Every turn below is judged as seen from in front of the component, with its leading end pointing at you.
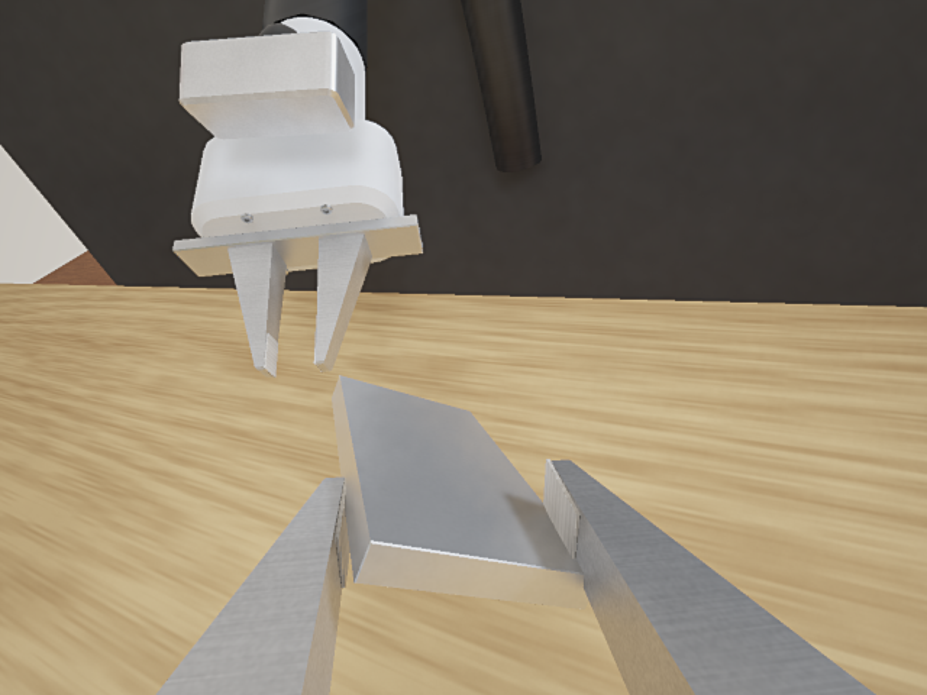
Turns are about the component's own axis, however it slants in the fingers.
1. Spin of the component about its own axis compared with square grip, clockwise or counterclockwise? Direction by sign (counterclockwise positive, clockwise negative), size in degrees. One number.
24
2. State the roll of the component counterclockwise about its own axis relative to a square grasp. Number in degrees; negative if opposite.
24
